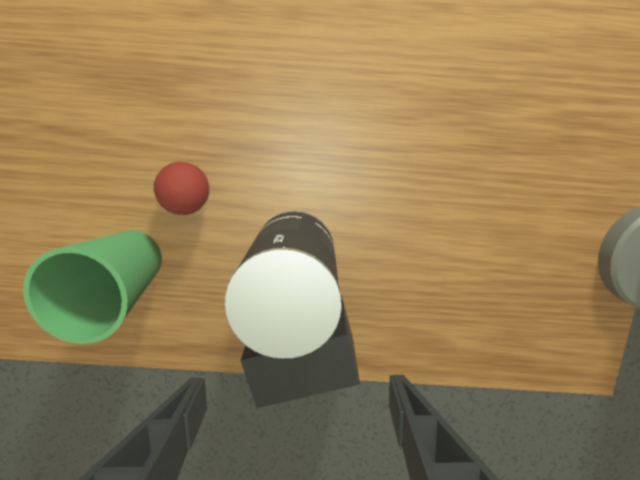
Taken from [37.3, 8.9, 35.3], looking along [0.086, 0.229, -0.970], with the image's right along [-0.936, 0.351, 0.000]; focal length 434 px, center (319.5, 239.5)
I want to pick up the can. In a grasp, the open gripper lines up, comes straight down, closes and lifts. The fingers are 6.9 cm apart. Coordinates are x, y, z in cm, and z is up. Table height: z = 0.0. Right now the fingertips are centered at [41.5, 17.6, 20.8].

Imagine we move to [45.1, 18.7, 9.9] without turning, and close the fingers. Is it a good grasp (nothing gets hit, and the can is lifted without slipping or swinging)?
No.

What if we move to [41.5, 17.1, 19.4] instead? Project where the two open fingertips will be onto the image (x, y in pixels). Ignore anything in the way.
[209, 363] and [380, 361]
